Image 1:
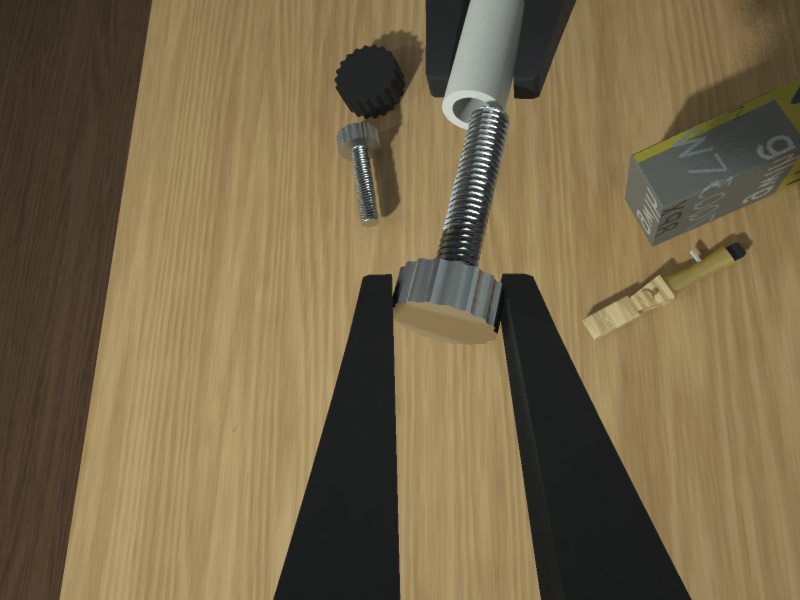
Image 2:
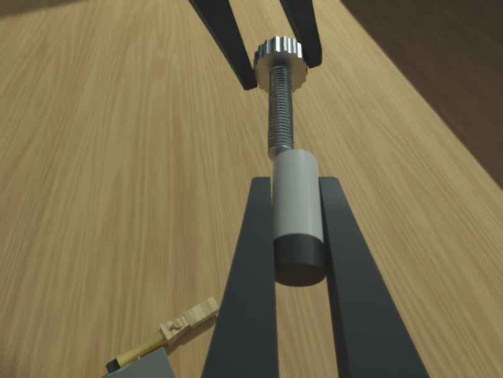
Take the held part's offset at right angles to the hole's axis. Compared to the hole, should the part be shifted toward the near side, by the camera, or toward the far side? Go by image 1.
Toward the far side, 2.2 mm.

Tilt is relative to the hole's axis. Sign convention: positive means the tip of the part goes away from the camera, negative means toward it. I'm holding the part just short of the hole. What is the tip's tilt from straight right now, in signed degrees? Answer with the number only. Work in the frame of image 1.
2.7

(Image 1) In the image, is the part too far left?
No

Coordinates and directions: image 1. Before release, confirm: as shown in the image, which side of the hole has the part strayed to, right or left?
Right
